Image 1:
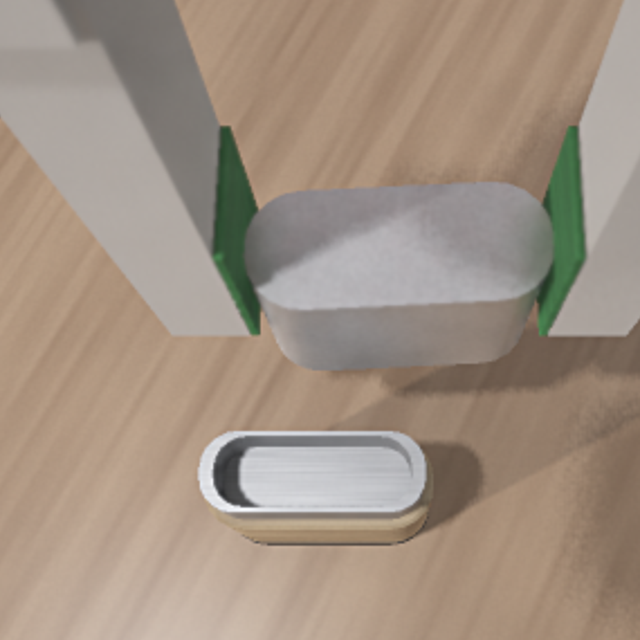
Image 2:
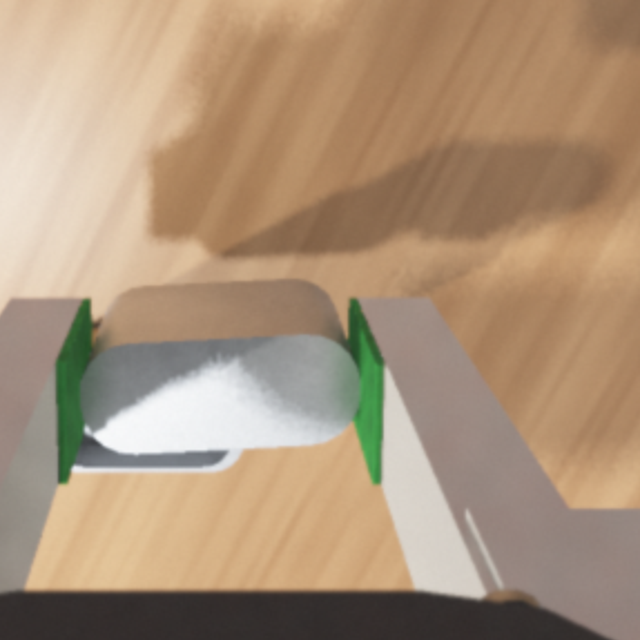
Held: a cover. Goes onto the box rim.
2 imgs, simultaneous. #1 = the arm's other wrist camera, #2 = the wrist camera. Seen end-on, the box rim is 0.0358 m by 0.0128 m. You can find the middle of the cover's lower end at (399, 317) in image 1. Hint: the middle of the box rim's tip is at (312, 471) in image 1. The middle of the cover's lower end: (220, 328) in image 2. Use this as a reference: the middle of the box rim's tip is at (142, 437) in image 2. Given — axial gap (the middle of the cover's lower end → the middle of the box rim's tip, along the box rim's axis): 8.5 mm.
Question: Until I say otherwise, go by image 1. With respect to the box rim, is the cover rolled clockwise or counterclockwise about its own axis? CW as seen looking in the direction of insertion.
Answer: Counterclockwise
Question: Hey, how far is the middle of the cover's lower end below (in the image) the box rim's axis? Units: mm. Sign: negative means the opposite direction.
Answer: -22.7
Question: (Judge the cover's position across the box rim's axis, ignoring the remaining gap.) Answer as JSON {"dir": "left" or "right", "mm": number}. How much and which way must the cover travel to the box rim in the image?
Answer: {"dir": "left", "mm": 13.7}
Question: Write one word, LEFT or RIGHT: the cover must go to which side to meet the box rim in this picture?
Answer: LEFT
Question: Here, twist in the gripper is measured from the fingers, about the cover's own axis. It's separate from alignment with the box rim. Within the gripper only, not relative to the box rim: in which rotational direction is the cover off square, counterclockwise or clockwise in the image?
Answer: Counterclockwise
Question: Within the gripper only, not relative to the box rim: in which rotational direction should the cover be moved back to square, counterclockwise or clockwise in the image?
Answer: Clockwise
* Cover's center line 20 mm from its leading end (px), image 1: (399, 272)
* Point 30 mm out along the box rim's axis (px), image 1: (292, 435)
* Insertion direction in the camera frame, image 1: [0.00, 0.30, 0.96]
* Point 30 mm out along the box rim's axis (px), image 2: (129, 517)
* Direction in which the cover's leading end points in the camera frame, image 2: [0.00, -0.18, 0.98]
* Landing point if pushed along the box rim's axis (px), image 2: (220, 313)
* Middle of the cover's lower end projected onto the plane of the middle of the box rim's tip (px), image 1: (399, 333)
